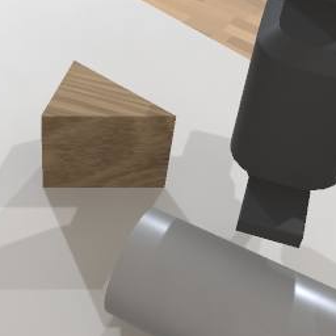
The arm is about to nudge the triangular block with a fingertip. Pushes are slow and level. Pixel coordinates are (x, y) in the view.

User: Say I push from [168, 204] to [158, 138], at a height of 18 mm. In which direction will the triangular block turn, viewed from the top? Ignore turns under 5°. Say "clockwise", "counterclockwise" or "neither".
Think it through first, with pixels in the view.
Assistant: In the view, it goes mostly up.
The center of mass is at [94, 133]. Projected to the push's height, it's at [94, 139].
The push's line passes right of the center of mass.
Pushing up, right of the center of mass, turns it counterclockwise.
Answer: counterclockwise
